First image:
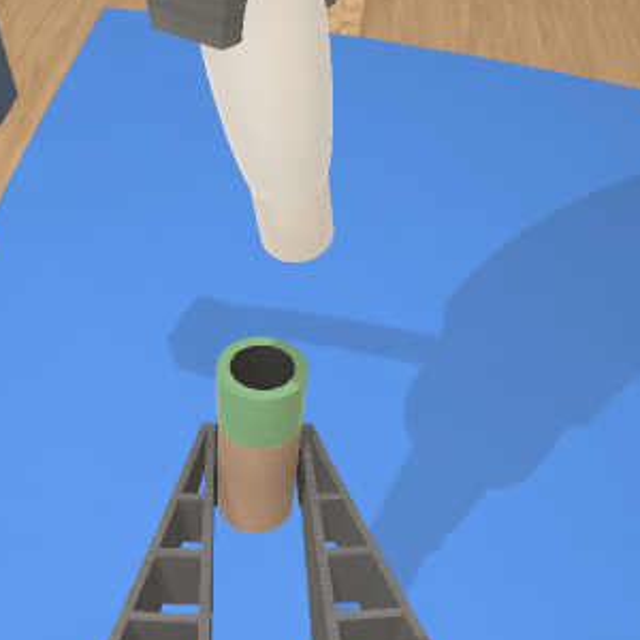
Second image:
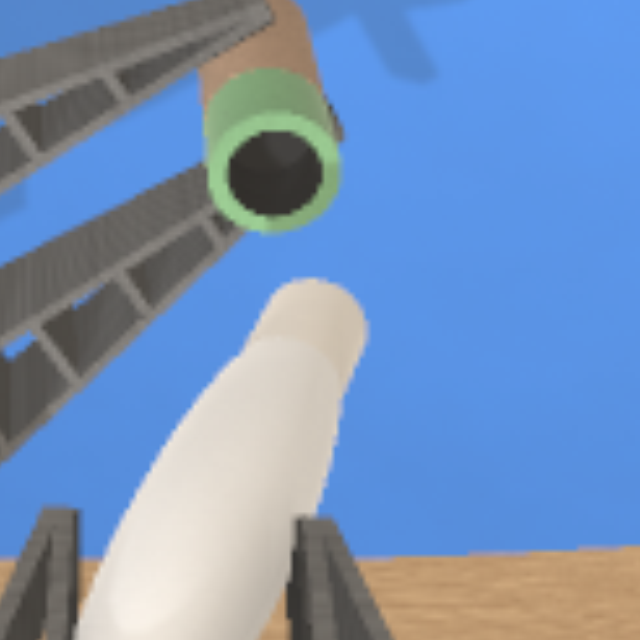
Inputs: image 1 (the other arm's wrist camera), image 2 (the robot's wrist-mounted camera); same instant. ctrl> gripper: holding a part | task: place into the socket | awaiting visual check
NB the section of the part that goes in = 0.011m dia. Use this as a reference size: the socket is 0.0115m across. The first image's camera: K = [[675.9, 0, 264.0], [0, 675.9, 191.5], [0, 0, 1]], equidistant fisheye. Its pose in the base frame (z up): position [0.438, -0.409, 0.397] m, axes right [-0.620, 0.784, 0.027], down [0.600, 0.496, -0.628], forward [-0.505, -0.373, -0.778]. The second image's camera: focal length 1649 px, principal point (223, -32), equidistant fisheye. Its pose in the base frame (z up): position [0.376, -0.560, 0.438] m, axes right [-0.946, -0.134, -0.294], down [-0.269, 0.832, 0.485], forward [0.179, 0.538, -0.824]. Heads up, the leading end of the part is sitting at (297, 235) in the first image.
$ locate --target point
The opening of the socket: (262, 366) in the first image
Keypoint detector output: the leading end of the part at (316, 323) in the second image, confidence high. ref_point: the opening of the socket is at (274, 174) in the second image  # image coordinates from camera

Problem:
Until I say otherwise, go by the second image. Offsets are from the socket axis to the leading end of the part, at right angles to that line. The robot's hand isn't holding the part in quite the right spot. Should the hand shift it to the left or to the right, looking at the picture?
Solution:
It should shift it to the left.

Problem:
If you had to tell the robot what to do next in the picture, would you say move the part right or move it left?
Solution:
I'd say move it left.
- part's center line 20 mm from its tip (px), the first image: (281, 136)
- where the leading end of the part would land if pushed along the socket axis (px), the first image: (287, 365)

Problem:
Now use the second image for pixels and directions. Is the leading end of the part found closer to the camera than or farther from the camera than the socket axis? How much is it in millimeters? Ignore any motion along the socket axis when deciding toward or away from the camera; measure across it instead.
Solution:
4 mm farther

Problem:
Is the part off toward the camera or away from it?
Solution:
away
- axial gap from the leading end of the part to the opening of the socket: 27 mm

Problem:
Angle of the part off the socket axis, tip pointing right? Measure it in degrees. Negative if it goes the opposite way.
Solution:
+18.9

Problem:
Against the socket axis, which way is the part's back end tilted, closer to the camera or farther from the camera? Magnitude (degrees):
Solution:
4.9° closer

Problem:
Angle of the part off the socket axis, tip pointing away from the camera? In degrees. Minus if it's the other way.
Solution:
+4.9
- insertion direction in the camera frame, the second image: [-0.05, -0.35, 0.94]
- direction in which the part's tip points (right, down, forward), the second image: [0.29, -0.31, 0.91]
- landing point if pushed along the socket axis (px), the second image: (294, 200)
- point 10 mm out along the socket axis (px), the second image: (281, 214)
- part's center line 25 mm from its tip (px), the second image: (251, 456)
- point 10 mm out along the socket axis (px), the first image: (264, 323)
